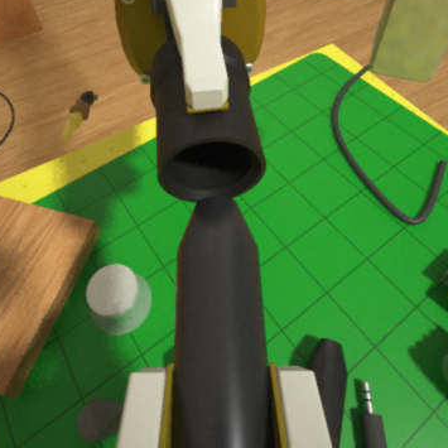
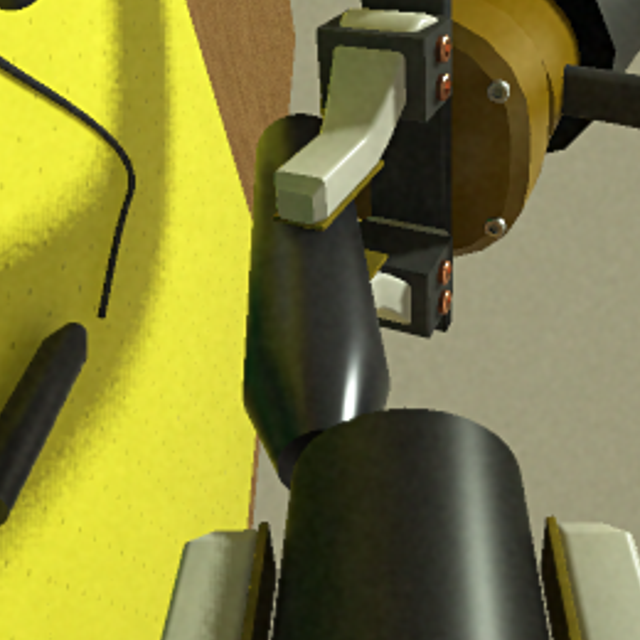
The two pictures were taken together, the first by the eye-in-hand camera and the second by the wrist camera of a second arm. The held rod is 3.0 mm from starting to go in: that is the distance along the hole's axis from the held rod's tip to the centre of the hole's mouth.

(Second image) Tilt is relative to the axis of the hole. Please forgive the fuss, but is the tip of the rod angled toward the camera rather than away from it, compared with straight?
Yes

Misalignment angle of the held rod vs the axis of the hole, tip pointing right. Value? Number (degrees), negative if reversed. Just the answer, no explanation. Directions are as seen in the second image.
8

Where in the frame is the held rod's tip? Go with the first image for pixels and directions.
[216, 204]

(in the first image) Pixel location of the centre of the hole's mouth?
[212, 173]

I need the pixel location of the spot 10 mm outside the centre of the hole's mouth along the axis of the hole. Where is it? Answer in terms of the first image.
[216, 208]

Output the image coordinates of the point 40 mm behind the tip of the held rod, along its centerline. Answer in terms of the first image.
[221, 380]

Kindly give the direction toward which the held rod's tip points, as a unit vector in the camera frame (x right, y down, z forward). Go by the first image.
[-0.01, -0.85, 0.52]

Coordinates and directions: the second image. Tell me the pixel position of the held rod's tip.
[322, 464]

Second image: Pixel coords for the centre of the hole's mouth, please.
[406, 487]

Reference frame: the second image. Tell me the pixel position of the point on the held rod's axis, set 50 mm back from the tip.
[306, 243]

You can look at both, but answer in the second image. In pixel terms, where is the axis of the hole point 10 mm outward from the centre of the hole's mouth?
[404, 417]

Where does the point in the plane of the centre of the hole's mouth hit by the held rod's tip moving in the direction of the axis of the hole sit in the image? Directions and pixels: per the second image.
[320, 486]

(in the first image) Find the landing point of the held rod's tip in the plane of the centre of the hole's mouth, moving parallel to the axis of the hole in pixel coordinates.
[215, 195]

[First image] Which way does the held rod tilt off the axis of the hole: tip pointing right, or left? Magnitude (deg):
right, 6 degrees

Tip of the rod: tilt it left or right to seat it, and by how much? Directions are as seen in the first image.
Left by 6°
